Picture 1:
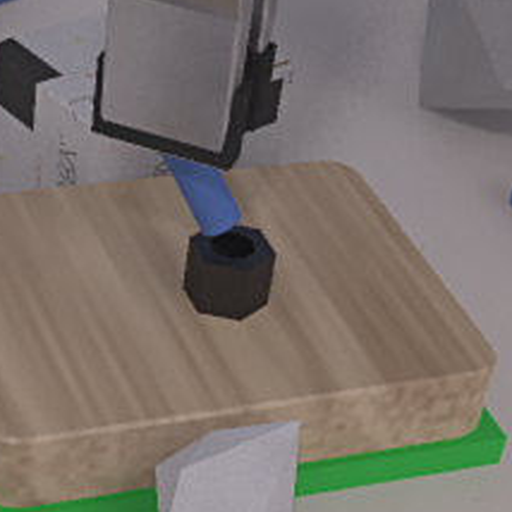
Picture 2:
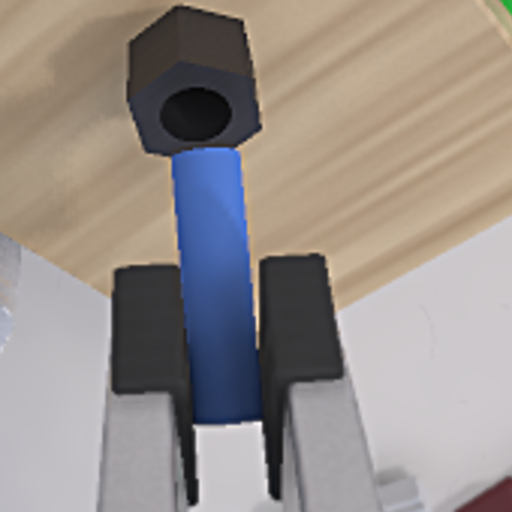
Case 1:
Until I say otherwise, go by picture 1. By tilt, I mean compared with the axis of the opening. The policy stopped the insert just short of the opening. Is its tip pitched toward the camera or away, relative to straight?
Its tip is pitched toward the camera.
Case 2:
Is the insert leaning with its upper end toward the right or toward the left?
Its upper end is leaning toward the left.
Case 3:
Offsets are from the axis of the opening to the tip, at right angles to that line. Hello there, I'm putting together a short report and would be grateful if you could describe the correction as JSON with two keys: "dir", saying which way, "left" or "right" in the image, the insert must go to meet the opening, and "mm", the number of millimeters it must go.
{"dir": "right", "mm": 2.6}
